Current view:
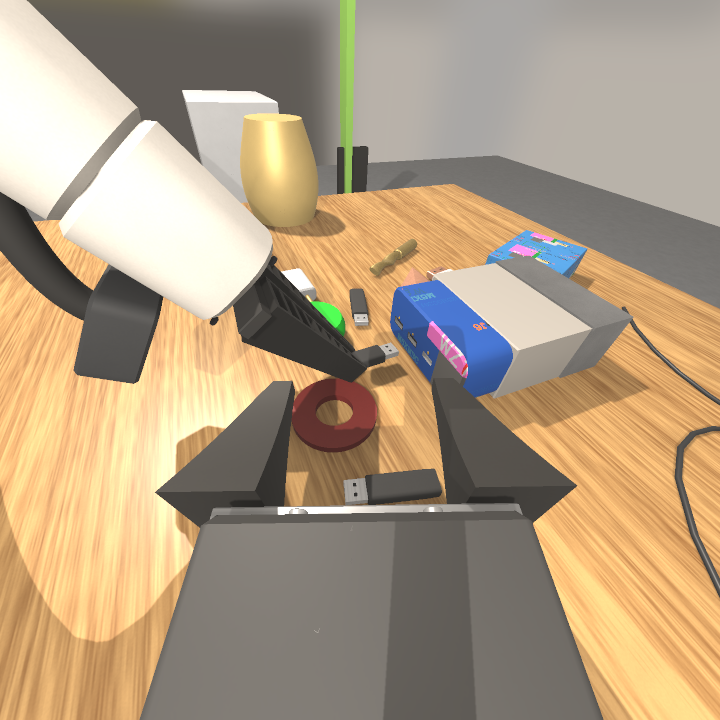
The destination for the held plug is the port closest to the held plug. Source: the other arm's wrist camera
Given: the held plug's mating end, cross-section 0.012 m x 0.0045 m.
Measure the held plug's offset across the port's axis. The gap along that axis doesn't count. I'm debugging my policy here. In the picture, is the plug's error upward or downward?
Downward
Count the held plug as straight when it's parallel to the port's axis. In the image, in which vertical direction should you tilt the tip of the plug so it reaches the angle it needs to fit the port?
Down
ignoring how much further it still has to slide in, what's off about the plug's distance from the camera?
it's too far
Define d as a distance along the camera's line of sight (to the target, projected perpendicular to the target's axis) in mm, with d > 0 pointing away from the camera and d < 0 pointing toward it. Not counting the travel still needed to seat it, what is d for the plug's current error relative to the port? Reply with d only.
2.6
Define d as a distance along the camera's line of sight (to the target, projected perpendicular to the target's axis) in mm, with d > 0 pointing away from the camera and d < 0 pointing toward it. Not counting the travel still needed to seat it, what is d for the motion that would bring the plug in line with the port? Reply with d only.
-2.6
